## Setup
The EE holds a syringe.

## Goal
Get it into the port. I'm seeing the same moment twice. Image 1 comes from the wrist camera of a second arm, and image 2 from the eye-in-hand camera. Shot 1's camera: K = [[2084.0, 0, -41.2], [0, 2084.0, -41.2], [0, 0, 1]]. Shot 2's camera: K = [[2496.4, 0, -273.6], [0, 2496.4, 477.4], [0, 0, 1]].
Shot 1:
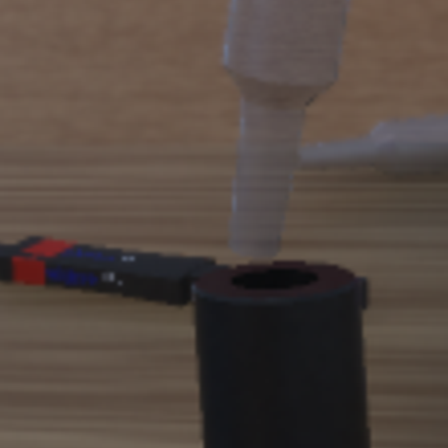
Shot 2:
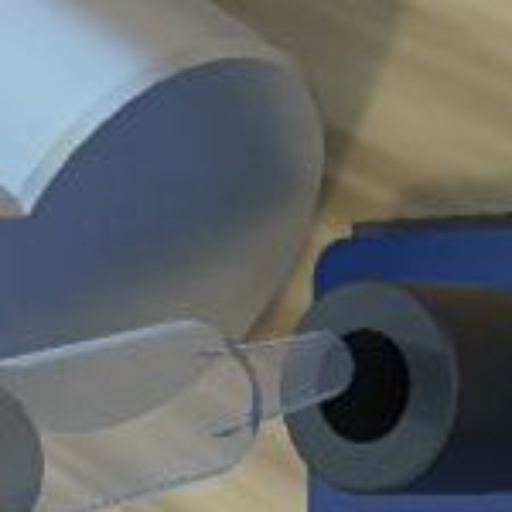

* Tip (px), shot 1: (252, 250)
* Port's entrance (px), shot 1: (274, 279)
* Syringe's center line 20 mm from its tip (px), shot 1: (283, 43)
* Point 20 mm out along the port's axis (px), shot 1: (259, 66)
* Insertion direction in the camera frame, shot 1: [0.08, 0.99, 0.07]
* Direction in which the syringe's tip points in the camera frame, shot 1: [-0.11, 0.97, 0.19]
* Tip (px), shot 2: (322, 364)
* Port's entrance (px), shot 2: (362, 385)
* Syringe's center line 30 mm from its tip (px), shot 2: (82, 429)
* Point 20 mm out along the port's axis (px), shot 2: (170, 380)
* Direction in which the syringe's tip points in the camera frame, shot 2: [0.67, -0.17, 0.72]
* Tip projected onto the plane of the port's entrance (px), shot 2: (346, 365)
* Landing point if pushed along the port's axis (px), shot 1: (254, 277)
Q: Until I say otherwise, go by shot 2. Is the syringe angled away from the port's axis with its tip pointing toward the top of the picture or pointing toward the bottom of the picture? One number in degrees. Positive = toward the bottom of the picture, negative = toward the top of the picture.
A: -9
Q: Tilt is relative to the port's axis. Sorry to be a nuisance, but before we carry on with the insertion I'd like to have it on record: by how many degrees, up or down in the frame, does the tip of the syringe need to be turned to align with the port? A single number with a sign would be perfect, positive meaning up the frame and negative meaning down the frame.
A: -9°
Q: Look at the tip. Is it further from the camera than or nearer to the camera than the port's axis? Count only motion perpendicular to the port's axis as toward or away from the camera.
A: Further
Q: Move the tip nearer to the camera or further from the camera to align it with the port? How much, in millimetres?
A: Nearer, 1.5 mm
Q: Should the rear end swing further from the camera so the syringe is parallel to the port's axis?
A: Yes
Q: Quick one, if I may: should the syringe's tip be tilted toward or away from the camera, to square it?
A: Toward
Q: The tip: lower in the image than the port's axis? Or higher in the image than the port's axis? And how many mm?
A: Higher, 1.4 mm
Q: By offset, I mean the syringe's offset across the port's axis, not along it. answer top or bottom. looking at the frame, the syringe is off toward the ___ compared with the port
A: top
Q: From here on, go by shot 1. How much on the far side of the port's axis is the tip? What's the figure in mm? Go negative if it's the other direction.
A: +0.9
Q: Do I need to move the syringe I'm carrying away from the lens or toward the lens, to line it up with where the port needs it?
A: I need to move it toward the lens.
